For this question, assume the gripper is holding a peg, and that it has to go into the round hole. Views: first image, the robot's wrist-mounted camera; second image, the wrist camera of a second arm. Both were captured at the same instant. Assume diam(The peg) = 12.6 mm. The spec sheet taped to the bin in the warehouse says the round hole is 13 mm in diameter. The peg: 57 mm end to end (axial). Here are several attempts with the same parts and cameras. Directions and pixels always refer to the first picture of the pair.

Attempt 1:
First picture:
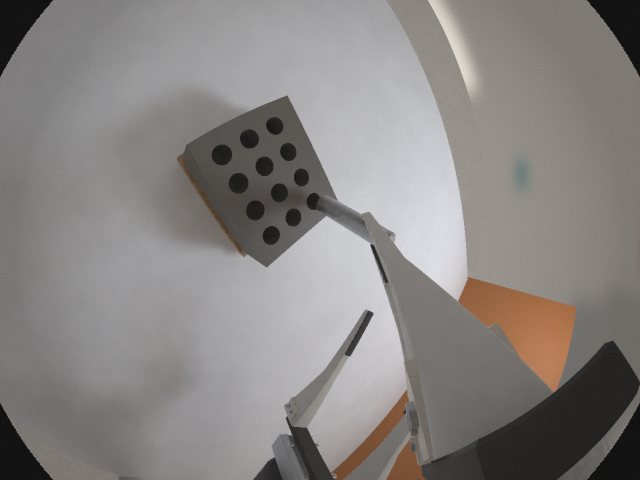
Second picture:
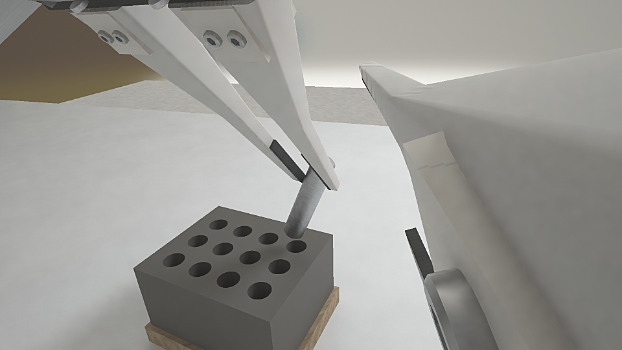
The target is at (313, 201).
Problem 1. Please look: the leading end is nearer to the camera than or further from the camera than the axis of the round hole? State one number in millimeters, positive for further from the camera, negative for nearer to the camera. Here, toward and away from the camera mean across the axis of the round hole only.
-2
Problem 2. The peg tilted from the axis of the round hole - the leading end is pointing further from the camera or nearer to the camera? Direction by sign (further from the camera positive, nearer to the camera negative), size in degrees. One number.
-13

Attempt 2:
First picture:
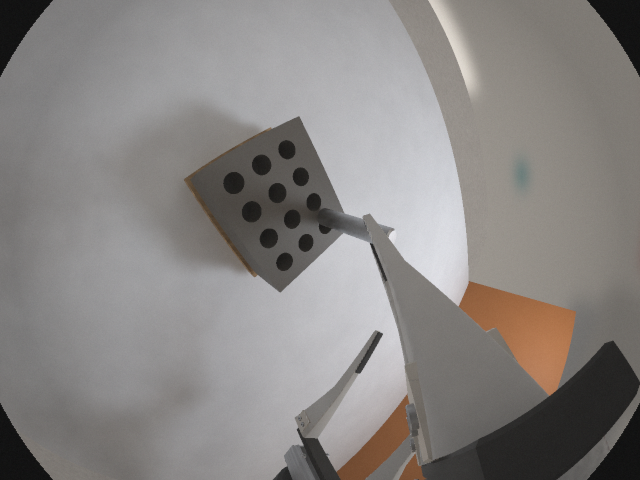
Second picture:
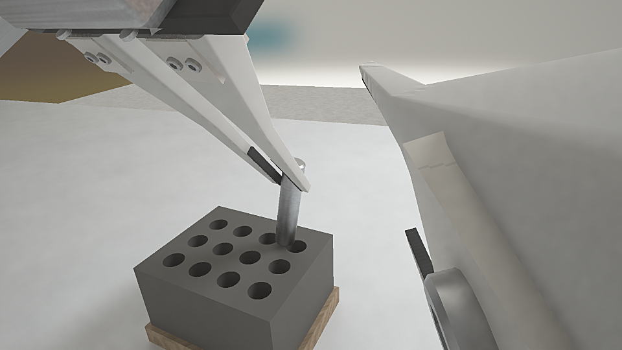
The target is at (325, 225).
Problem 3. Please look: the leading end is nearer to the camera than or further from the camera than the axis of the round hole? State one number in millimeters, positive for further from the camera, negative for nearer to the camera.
-6
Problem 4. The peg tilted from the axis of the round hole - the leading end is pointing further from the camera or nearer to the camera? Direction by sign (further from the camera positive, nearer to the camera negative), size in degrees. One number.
-8

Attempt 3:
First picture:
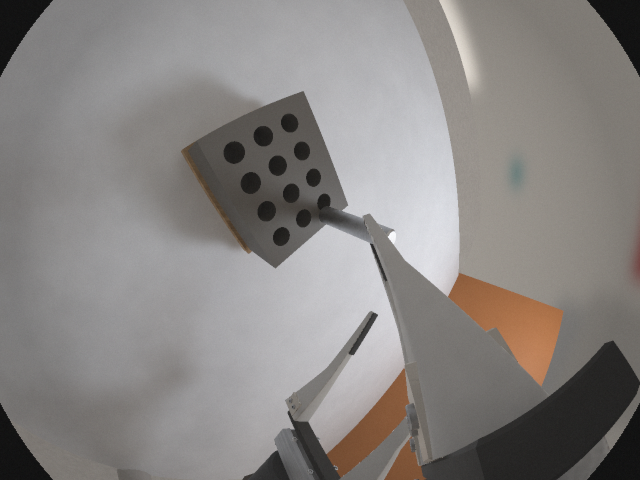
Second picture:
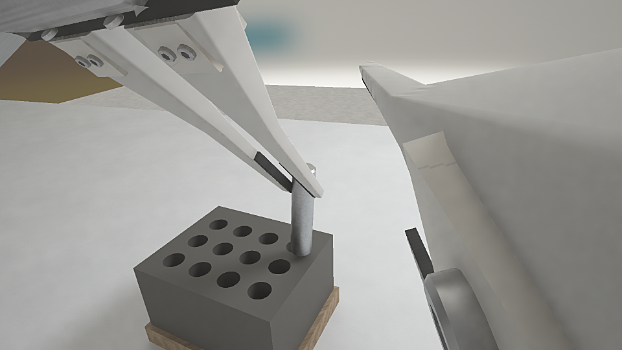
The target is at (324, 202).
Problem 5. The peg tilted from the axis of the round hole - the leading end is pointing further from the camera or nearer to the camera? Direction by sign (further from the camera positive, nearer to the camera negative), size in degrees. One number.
-3

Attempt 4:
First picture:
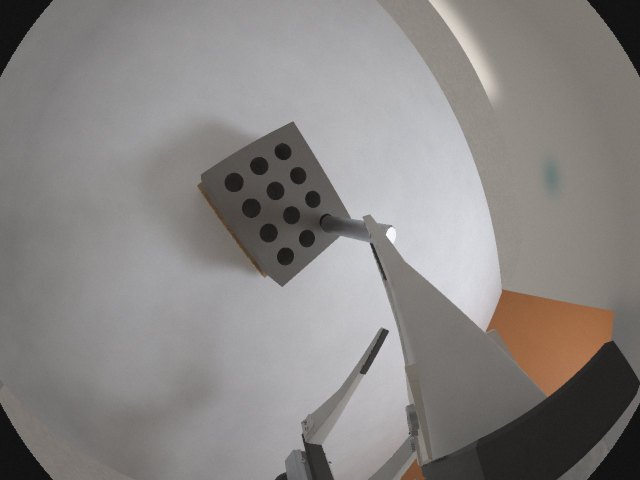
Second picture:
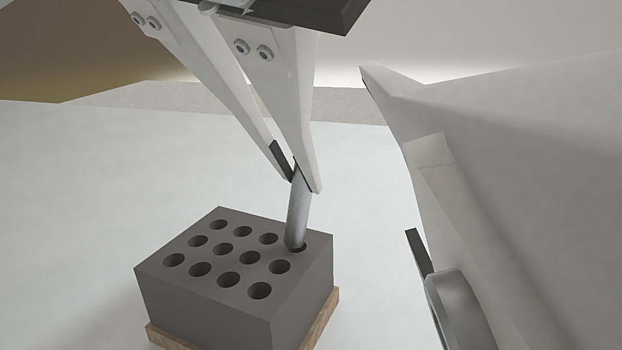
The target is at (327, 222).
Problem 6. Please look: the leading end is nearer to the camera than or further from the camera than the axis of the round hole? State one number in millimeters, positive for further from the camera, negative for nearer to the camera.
-2
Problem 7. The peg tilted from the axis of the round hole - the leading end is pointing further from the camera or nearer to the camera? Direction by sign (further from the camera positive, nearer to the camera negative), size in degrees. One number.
-9
